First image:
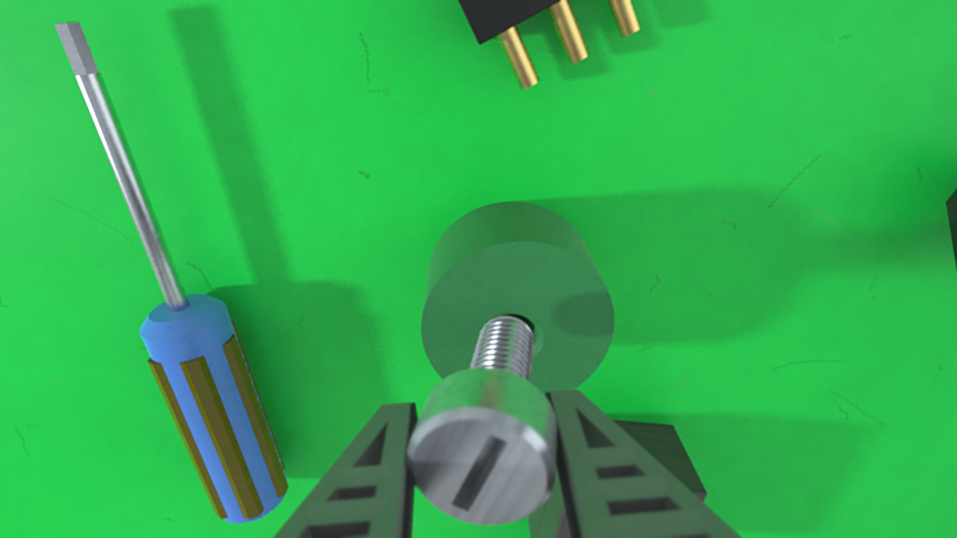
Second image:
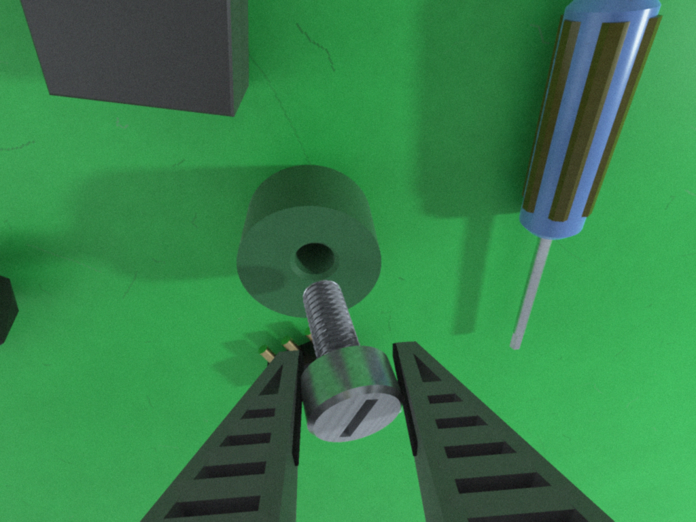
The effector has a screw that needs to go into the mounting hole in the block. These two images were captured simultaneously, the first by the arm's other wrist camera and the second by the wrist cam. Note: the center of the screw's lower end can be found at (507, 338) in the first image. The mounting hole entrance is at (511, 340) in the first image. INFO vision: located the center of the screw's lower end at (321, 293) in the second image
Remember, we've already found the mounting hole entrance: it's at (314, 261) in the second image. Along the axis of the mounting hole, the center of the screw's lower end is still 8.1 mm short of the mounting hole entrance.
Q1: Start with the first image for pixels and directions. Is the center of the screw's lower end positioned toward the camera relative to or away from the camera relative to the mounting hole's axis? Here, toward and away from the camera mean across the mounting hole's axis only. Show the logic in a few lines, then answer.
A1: The first image: leading end at (507, 338), mounting hole at (511, 340)
The second image: leading end at (321, 293), mounting hole at (314, 261)
Let g be the gap along the axis, d the offset away from the first image's camera, and s the offset to the right in the first image
s ≈ -0.9 mm
In the first image it looks -0.4 mm out along the axis: 0.55 g + 0.84 d + 0.01 s = -0.4
In the second image it looks 9.4 mm out along the axis: 0.62 g - 0.77 d + 0.13 s = 9.4
Solving: g = 8.1 mm, d = -5.8 mm
=> toward
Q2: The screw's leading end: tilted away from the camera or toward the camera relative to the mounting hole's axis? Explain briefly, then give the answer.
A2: Leading end at (507, 338)
30 mm back along its center line: (488, 428)
If it were straight, that would be at (519, 435)
The difference has a component of 9.2 px toward the camera
At about 4.61 px/mm, that's 9.2 / 4.61 = 2.0 mm
Its rear end leans asin(2.0 / 30) = 4° that way, so its leading end points away from the camera
=> away
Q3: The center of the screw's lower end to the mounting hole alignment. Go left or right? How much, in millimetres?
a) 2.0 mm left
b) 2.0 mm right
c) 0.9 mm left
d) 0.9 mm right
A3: d
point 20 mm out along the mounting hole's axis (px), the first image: (519, 394)
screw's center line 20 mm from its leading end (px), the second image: (336, 346)
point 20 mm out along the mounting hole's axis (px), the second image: (315, 308)
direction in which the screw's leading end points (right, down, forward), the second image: [-0.25, -0.64, 0.73]
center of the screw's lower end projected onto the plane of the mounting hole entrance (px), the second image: (320, 275)
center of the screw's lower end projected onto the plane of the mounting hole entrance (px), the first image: (504, 319)
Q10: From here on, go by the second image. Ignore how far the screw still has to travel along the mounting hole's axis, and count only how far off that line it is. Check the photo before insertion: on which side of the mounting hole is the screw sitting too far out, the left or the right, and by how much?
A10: The right, 1.8 mm
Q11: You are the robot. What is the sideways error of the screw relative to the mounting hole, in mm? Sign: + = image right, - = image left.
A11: +1.8 mm
